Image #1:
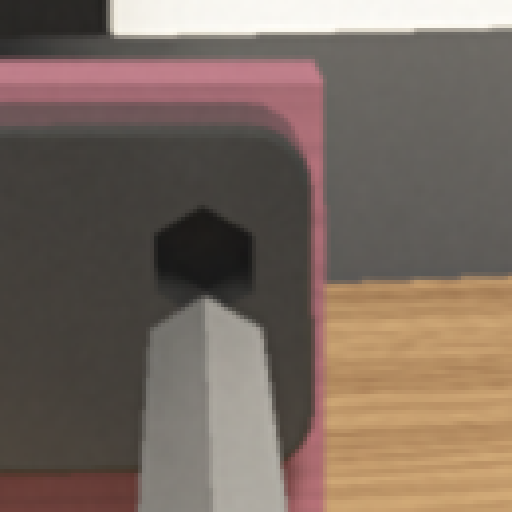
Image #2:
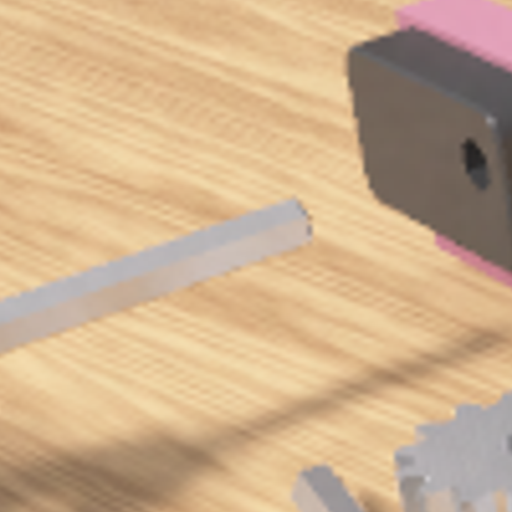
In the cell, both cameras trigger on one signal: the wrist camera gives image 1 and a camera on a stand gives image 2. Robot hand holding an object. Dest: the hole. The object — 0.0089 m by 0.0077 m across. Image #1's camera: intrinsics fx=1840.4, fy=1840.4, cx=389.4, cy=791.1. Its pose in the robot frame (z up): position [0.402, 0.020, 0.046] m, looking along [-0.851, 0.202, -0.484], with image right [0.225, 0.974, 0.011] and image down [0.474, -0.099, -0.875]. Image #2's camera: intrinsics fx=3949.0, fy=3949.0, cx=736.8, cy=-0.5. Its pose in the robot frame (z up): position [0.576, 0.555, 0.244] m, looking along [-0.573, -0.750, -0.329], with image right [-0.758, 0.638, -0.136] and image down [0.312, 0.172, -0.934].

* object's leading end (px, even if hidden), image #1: (206, 358)
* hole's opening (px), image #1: (204, 263)
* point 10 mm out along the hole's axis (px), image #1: (205, 292)
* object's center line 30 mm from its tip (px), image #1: (212, 507)
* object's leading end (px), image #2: (302, 221)
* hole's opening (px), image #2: (476, 164)
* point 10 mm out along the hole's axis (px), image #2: (423, 183)
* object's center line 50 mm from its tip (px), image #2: (17, 321)
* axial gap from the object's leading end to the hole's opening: 32.4 mm
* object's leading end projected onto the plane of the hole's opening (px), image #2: (475, 160)
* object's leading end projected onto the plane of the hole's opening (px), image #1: (202, 253)
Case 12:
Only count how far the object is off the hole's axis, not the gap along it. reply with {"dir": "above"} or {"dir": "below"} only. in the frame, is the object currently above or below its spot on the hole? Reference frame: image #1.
{"dir": "above"}
